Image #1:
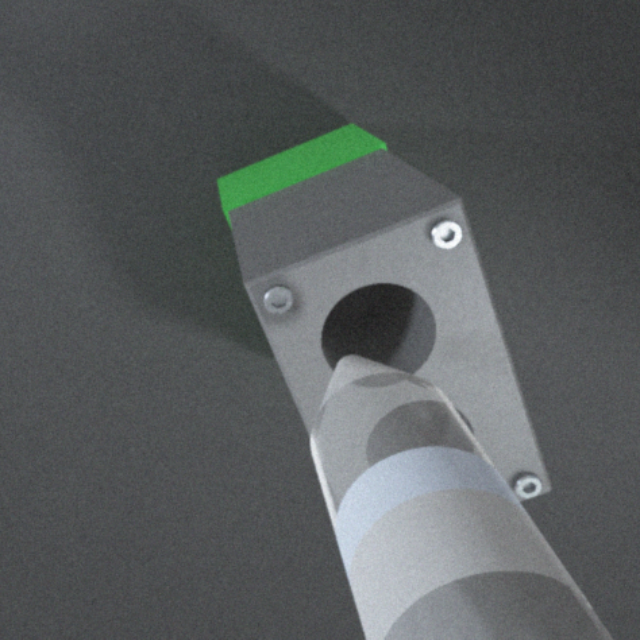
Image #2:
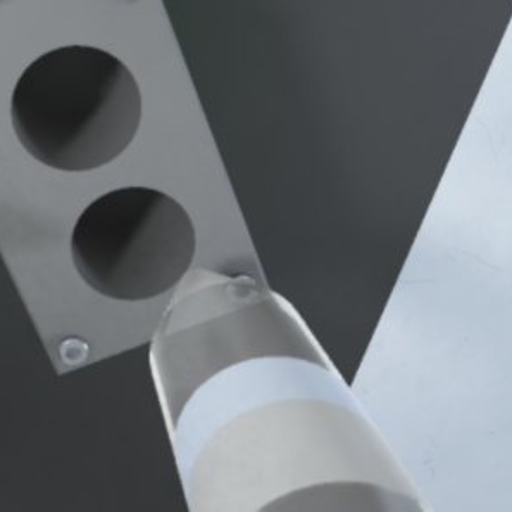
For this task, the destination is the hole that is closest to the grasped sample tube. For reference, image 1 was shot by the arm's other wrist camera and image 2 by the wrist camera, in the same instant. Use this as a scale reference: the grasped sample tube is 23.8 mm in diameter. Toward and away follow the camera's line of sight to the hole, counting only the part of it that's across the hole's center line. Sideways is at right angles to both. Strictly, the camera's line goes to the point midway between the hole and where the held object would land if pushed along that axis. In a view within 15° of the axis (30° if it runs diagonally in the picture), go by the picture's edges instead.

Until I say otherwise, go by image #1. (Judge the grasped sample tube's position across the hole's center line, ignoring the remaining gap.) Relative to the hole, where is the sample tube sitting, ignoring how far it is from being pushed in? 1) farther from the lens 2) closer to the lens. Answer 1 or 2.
2

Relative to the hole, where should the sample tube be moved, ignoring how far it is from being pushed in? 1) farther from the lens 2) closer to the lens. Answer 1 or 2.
1

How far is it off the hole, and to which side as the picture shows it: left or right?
7.9 mm to the left

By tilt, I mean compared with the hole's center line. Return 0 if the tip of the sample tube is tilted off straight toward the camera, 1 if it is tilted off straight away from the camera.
0

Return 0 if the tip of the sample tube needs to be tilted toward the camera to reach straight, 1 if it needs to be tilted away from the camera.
1

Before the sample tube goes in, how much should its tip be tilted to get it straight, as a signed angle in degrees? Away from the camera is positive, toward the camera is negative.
+1.6°
